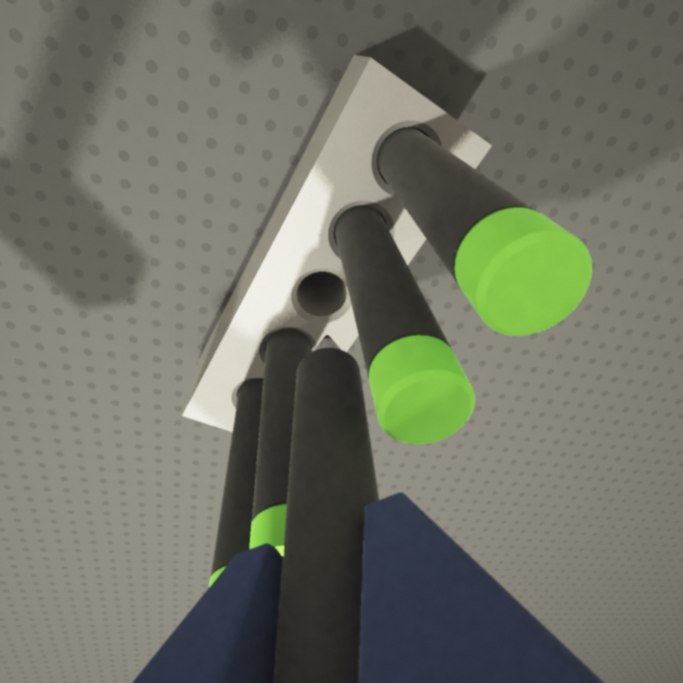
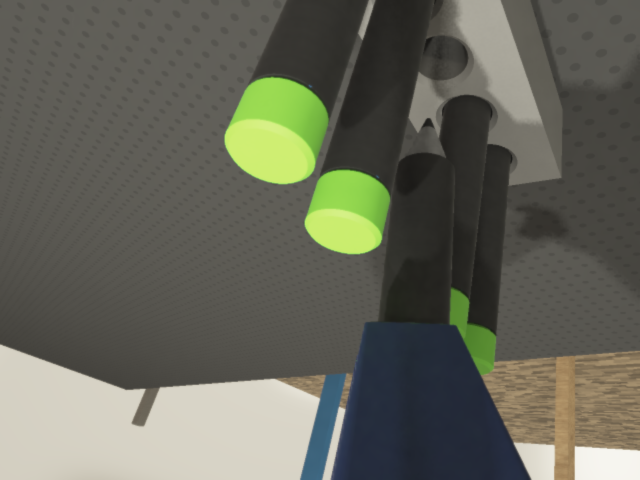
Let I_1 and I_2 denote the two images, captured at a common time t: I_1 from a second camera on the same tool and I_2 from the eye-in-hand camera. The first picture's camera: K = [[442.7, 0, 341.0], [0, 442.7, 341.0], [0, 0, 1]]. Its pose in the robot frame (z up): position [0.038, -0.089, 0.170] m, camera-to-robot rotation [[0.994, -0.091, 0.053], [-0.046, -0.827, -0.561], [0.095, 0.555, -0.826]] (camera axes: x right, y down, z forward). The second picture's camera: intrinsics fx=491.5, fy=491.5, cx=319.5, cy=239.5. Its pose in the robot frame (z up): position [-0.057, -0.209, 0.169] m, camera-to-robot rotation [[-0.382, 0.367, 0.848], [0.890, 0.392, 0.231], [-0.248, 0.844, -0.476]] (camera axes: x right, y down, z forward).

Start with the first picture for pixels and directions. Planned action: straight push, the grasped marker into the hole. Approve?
Not yet. Swing the grasped marker's back end 2 degrees to the right and 4 degrees away from the viewer, pivoting on its leading end. Then push it straight in.
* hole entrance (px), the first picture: (322, 297)
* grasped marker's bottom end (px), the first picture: (327, 337)
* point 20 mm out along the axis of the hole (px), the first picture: (326, 328)
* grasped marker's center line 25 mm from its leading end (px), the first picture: (328, 387)
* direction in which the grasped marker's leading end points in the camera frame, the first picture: [-0.05, -0.50, 0.87]
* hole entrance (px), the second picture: (439, 62)
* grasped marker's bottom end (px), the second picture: (428, 119)
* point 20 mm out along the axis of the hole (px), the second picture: (430, 107)
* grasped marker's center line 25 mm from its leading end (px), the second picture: (423, 187)
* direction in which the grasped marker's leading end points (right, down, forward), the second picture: [0.16, -0.85, 0.50]
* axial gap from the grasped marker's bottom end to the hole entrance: 25.1 mm
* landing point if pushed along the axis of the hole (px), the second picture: (439, 62)
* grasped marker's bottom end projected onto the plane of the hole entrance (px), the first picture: (322, 296)
